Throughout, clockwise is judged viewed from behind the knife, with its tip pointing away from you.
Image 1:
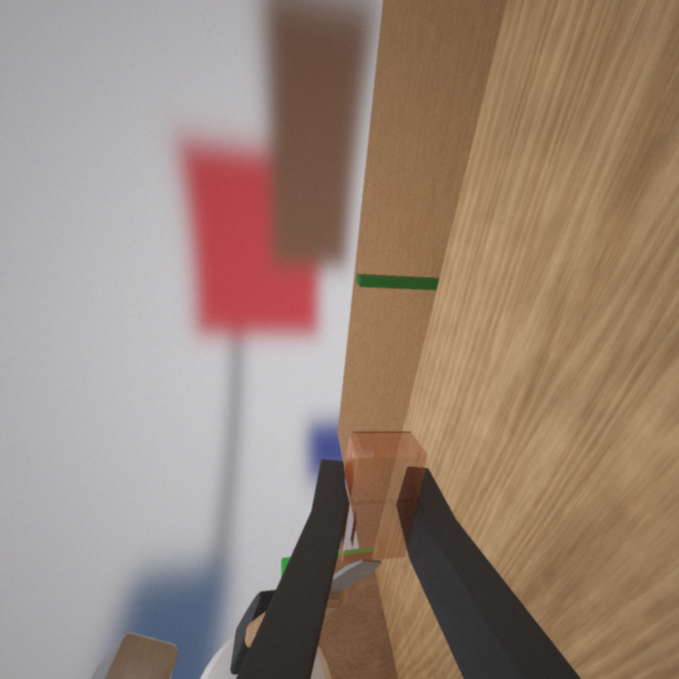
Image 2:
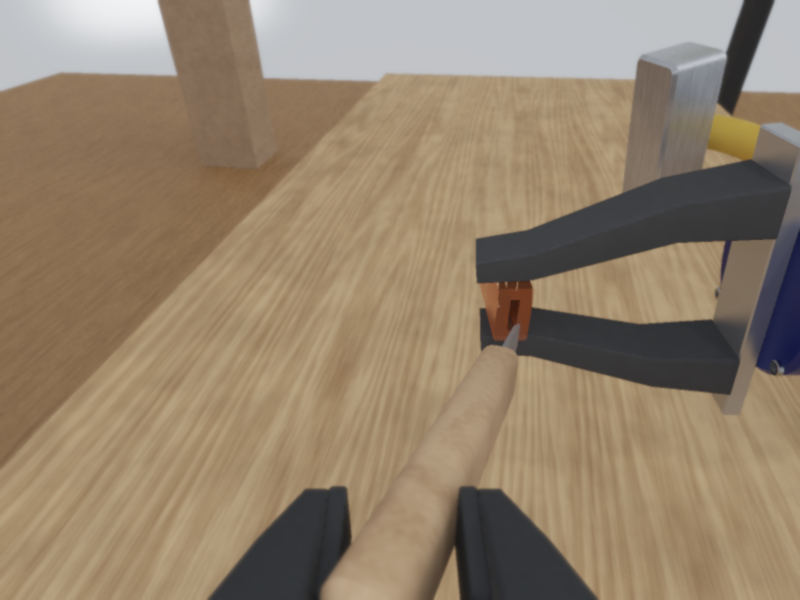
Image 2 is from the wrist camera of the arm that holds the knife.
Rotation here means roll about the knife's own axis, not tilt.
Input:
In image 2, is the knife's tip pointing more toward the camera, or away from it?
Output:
away
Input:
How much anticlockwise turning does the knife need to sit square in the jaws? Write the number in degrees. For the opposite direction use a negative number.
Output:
4
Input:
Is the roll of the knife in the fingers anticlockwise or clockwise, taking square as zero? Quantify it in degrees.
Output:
clockwise, 4°
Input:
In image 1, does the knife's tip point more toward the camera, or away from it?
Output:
toward
